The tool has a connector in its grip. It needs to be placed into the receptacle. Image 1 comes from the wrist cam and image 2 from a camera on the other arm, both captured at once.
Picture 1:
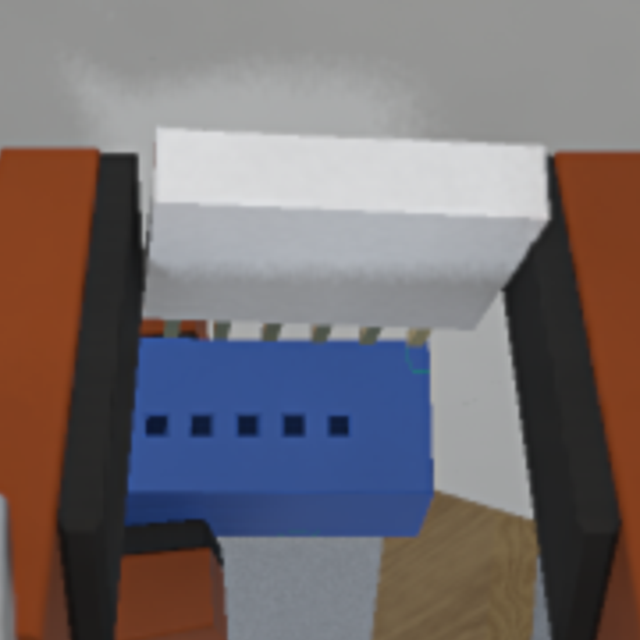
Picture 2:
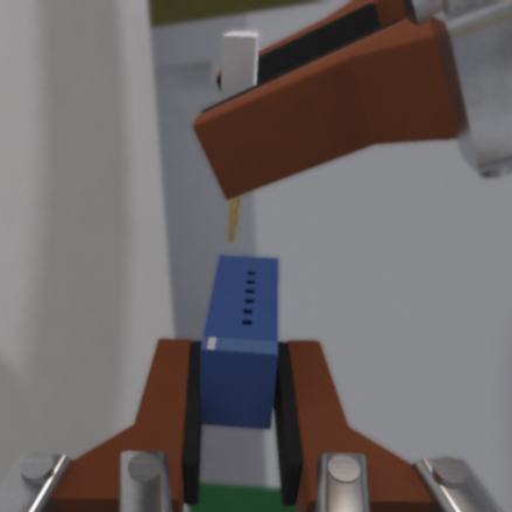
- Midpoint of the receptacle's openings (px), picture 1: (224, 425)
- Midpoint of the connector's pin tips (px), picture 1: (293, 335)
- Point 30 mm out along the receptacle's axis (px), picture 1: (214, 293)
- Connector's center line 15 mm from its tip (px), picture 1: (320, 263)
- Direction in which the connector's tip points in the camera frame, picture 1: [-0.11, 0.39, 0.91]
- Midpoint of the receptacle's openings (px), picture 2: (249, 295)
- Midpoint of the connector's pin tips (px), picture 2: (234, 224)
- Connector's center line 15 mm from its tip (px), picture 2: (238, 135)
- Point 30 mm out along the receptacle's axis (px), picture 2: (258, 123)
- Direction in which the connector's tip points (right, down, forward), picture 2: [-0.04, 0.87, 0.48]
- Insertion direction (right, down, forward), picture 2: [-0.02, 0.82, 0.57]
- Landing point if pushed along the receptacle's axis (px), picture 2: (232, 280)
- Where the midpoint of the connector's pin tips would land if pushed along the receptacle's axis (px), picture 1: (291, 381)
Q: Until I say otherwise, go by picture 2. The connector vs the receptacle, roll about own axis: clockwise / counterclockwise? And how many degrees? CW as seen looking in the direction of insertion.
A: 0 deg
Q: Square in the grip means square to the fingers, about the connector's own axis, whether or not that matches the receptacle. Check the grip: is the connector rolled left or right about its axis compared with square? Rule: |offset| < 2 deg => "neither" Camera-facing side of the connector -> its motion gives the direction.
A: neither
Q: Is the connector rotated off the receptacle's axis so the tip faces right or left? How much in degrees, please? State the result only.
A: 1 deg left
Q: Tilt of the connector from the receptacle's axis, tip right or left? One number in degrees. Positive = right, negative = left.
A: -1
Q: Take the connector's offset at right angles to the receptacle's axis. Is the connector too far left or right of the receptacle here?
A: left
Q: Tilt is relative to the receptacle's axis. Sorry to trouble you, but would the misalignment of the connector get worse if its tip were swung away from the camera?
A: No
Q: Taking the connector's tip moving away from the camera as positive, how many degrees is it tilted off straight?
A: -6°
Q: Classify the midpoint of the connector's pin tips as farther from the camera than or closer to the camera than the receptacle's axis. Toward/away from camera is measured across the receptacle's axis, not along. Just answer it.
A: Farther
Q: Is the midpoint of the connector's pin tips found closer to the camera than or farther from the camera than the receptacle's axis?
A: Farther
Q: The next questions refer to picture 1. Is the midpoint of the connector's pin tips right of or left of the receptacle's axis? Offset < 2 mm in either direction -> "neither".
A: Right
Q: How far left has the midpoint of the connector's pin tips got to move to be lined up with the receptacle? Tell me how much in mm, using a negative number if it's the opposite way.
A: +5
